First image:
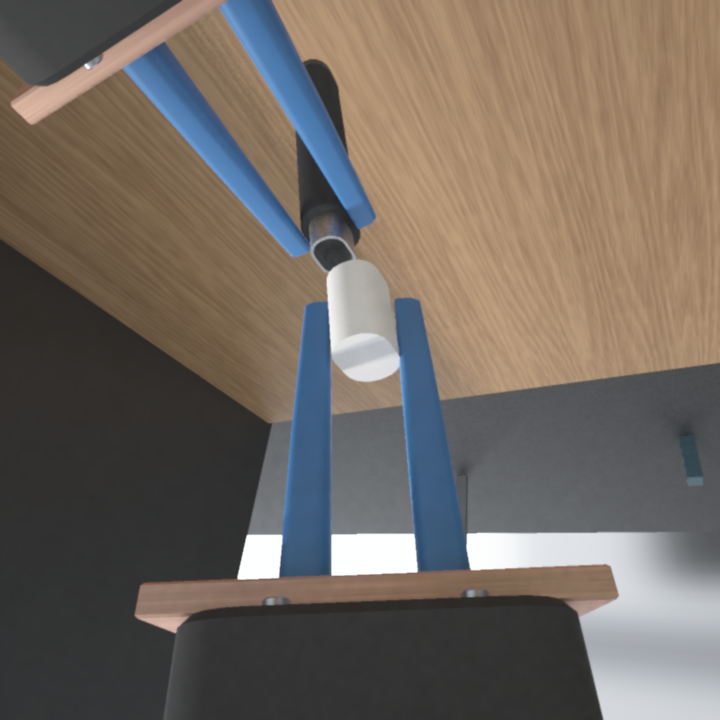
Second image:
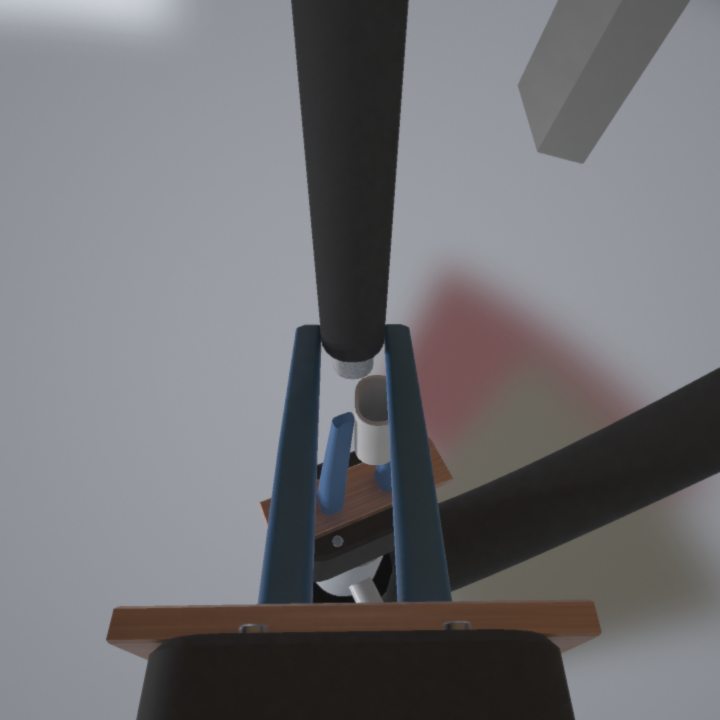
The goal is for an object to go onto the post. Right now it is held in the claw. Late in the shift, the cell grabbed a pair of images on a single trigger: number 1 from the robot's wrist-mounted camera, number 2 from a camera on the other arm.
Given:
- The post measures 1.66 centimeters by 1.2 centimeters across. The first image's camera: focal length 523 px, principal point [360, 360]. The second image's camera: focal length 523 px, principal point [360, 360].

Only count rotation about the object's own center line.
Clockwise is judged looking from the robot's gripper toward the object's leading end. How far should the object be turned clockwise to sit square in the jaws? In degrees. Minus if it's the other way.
24
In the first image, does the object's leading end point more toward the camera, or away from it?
away
